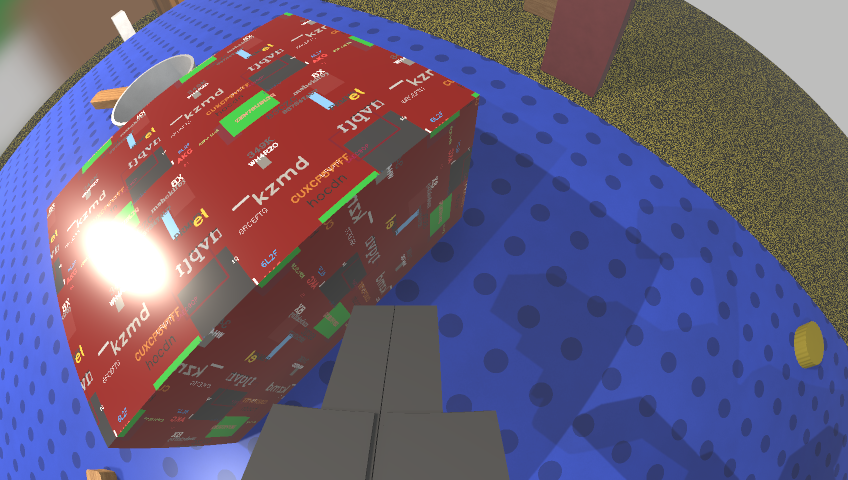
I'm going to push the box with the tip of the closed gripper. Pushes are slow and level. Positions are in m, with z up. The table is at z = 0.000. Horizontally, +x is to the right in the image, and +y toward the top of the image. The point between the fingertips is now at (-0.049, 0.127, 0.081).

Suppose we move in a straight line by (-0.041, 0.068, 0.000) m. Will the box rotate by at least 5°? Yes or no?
Yes

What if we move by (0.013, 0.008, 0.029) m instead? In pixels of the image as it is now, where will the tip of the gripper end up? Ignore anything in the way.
(440, 274)

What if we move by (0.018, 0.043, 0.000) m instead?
(447, 216)

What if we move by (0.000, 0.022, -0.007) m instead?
(400, 276)

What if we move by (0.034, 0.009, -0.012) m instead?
(492, 313)
